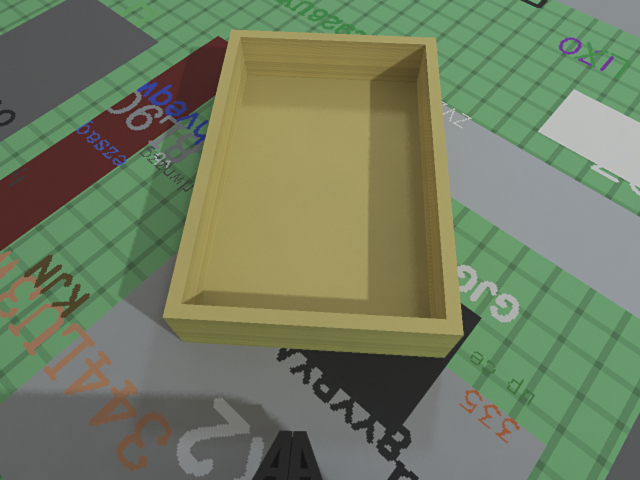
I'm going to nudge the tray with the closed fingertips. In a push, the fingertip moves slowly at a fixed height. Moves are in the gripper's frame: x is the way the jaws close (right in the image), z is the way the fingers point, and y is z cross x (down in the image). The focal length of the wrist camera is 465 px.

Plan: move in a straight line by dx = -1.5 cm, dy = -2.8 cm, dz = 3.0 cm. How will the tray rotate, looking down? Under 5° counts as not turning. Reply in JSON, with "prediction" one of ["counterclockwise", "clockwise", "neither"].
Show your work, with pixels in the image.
The push goes from (293, 450) to (250, 296).
In the image, it goes mostly up.
The center of mass is at (323, 179).
The push's line passes left of the center of mass.
Pushing up, left of the center of mass, turns it clockwise.
Answer: {"prediction": "clockwise"}
